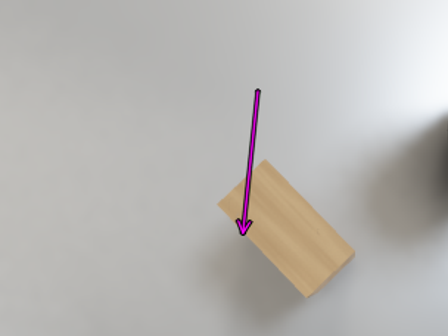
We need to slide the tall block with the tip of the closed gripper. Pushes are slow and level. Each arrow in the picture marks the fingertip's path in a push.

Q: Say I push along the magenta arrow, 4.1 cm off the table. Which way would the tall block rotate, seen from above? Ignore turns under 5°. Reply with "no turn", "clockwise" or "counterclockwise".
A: counterclockwise

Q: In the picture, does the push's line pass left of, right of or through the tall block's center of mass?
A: Left of it

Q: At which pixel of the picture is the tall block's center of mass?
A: [295, 234]

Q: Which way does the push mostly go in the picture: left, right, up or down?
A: down

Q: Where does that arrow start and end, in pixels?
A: From [257, 90] to [242, 233]
